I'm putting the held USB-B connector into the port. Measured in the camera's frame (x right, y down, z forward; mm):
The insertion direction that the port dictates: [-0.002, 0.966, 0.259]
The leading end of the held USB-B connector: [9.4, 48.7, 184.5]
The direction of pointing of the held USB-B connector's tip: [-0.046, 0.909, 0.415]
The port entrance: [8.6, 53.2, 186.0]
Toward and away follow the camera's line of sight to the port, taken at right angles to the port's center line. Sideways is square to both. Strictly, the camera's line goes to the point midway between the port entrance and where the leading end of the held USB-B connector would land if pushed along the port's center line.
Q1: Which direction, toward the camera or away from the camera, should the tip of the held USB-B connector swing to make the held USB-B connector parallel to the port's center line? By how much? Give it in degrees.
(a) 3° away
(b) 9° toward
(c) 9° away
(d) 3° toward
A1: b
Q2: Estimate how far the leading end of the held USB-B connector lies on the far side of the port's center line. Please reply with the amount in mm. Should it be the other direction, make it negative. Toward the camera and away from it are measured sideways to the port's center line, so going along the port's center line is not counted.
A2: -0.2
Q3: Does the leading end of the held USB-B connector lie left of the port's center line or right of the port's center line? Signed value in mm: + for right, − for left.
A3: 0.9
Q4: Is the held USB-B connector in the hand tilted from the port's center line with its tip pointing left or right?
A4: Left
